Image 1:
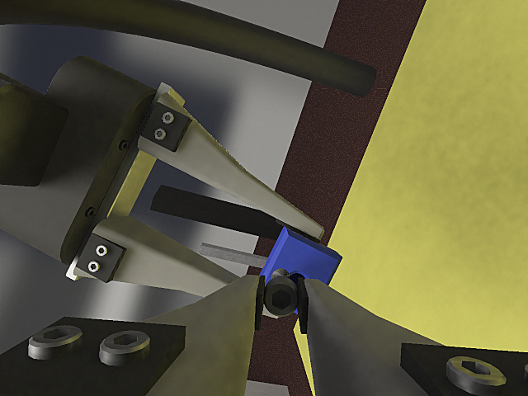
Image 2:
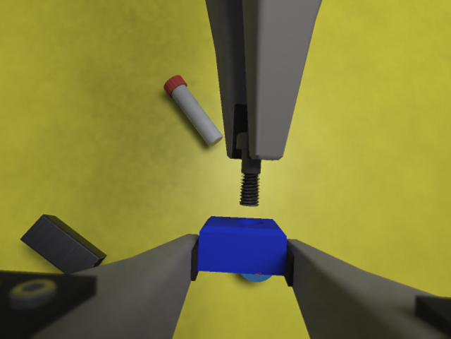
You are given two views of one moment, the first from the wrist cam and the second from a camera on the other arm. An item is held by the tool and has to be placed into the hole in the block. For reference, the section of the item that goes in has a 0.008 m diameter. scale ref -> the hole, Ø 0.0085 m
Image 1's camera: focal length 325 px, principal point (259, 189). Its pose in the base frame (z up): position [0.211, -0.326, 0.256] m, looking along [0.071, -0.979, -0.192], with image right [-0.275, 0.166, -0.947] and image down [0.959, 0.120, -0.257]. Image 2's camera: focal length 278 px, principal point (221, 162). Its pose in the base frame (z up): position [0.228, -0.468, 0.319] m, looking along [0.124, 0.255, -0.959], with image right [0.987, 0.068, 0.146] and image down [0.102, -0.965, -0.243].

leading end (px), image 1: (280, 277)
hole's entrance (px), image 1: (297, 283)
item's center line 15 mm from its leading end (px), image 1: (280, 287)
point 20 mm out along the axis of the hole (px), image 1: (302, 298)
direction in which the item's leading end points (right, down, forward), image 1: [0.06, 0.00, 1.00]
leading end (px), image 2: (249, 205)
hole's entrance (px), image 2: (249, 222)
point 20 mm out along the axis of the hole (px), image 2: (251, 175)
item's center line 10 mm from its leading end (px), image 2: (250, 179)
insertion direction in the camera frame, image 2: [-0.04, 1.00, -0.04]
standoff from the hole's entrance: 0.0082 m
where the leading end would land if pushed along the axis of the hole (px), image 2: (248, 226)
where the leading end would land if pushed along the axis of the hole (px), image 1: (279, 272)

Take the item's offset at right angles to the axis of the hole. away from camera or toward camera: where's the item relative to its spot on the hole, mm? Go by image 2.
toward camera, 9.3 mm

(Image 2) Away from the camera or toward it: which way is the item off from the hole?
toward
